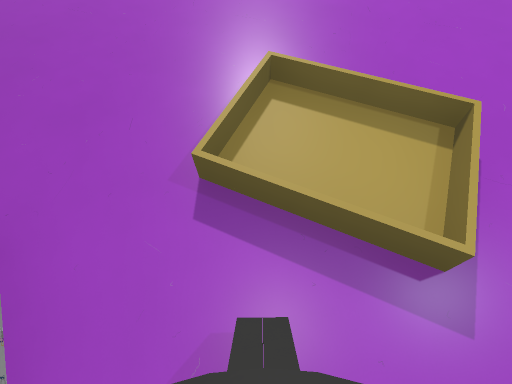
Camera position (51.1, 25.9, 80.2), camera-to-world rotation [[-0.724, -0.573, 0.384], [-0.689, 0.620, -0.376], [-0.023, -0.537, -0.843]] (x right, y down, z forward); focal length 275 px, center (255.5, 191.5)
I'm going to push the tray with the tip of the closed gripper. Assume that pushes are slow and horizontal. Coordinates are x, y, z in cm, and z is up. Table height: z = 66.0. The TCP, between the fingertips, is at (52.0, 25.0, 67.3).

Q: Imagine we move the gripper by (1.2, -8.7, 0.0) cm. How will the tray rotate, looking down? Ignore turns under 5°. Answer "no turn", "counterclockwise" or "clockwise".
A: counterclockwise

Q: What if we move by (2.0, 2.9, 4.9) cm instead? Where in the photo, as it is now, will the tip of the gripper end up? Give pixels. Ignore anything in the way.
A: (130, 343)
